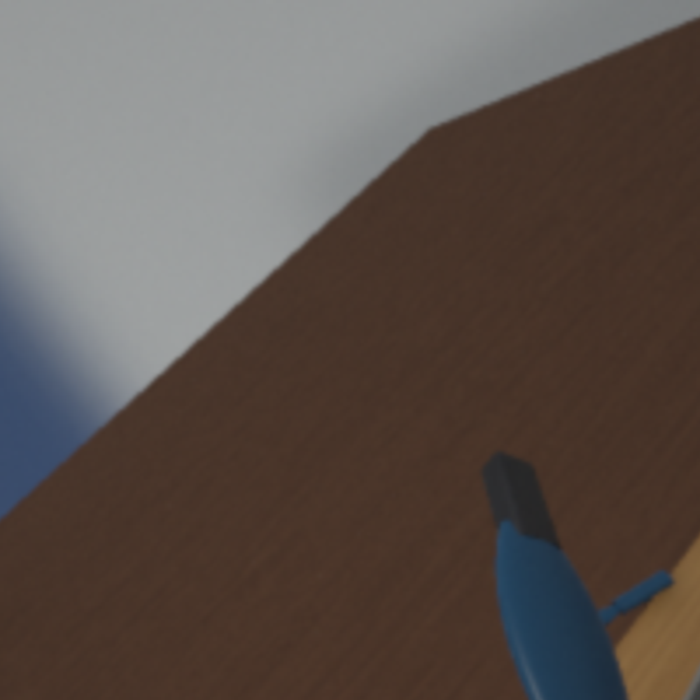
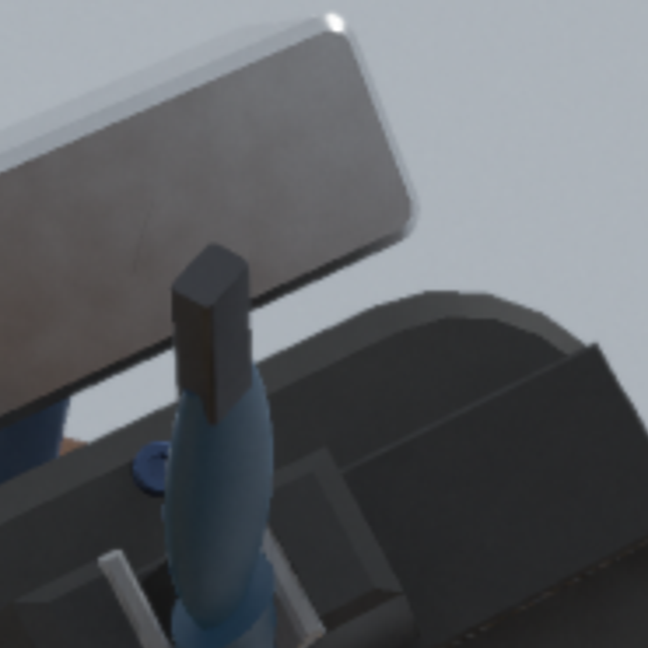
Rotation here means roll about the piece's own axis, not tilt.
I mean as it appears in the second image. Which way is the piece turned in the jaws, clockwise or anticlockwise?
anticlockwise
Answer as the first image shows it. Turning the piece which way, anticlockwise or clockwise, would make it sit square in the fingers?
anticlockwise
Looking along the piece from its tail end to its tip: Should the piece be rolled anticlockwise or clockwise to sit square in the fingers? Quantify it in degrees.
anticlockwise, 22°
